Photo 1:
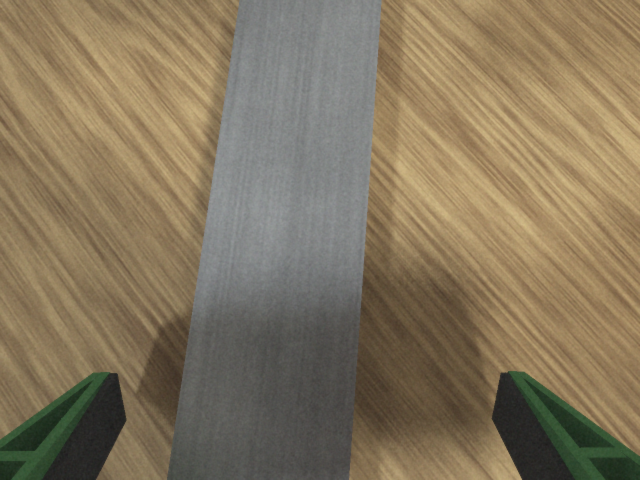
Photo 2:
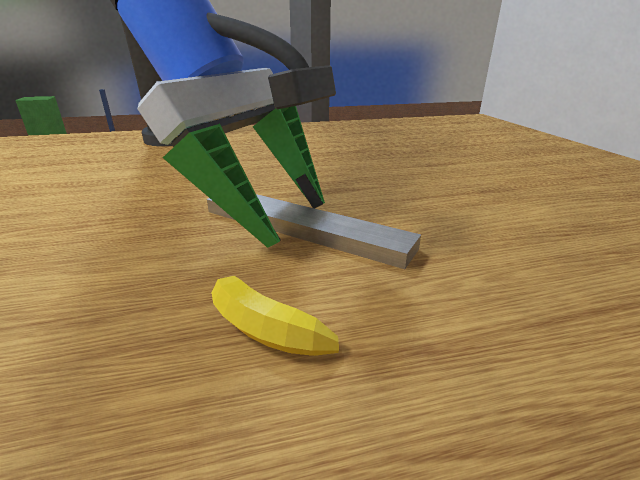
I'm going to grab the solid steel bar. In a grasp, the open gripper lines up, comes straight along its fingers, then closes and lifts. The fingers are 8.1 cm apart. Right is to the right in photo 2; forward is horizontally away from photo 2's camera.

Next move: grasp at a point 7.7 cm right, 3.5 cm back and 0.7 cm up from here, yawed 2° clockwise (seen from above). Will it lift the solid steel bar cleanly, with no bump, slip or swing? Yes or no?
No
